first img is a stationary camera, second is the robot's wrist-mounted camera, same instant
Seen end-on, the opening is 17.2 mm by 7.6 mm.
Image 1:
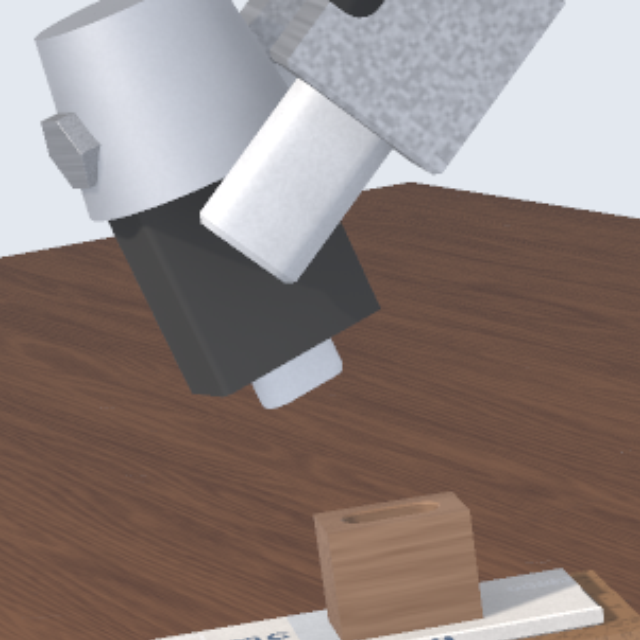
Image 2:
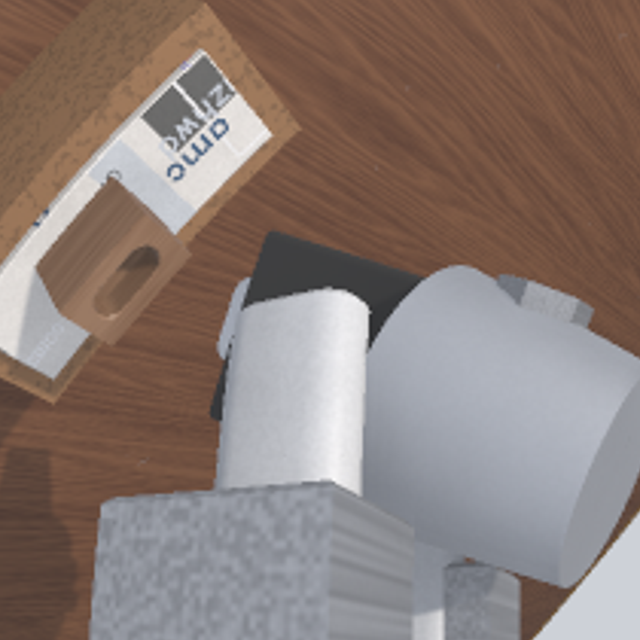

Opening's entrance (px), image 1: (390, 512)
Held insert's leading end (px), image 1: (304, 388)
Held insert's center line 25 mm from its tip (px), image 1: (245, 262)
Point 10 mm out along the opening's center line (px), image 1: (383, 458)
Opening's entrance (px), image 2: (126, 282)
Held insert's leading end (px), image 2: (239, 318)
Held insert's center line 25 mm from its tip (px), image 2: (337, 361)
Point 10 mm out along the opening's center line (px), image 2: (144, 307)
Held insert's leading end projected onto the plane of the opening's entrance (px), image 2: (188, 261)
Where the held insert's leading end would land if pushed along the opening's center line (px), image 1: (322, 512)

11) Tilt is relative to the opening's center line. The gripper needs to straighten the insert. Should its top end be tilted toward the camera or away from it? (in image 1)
away

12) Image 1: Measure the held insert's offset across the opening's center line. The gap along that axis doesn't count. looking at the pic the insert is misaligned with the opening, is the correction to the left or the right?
to the right

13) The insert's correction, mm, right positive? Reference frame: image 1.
12 mm

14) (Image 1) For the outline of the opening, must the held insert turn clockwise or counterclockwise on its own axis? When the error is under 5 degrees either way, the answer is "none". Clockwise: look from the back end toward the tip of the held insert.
Clockwise

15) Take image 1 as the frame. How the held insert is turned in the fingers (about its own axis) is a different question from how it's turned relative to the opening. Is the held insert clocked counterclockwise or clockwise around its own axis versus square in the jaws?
Counterclockwise

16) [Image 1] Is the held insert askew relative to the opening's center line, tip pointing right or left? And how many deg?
16.6 degrees right

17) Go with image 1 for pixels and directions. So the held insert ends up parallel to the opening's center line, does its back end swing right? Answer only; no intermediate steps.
Yes

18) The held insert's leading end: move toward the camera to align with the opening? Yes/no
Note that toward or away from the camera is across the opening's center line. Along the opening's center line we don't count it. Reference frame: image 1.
Yes

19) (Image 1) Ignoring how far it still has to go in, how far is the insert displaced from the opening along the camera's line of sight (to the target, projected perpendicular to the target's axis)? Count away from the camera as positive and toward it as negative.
+7 mm

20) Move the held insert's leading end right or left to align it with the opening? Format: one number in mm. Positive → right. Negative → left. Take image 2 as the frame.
-12

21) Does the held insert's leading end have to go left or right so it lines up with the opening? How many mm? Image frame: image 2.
12 mm left
